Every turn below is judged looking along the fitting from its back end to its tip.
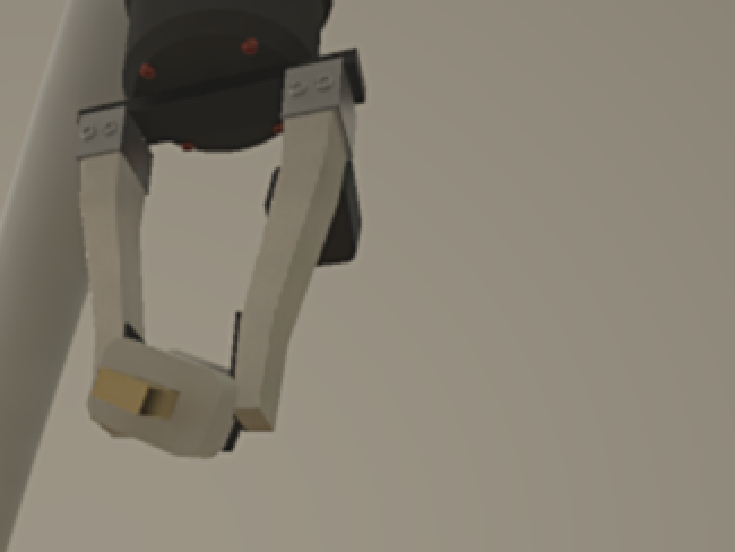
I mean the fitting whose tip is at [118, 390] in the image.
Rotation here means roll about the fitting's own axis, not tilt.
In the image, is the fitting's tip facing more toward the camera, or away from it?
Toward
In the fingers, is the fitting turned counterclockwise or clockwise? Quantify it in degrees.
23° counterclockwise
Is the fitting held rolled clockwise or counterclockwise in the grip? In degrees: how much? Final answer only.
23° counterclockwise
